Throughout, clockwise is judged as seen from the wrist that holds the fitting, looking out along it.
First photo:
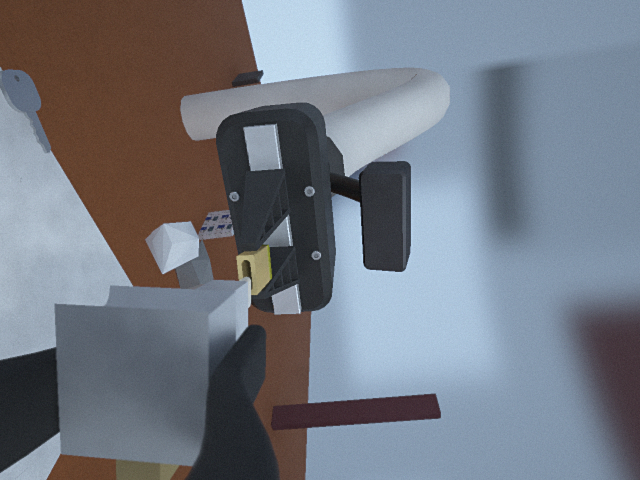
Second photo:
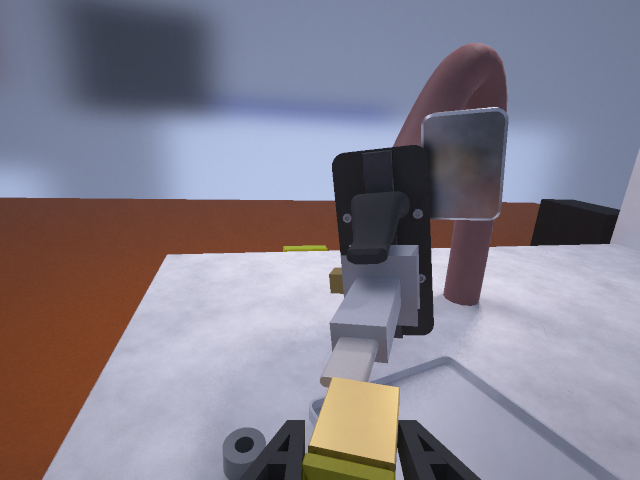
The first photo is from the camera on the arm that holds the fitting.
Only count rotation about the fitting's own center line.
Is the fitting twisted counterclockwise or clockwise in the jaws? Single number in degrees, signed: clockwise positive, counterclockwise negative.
-1
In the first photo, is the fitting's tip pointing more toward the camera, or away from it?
Away
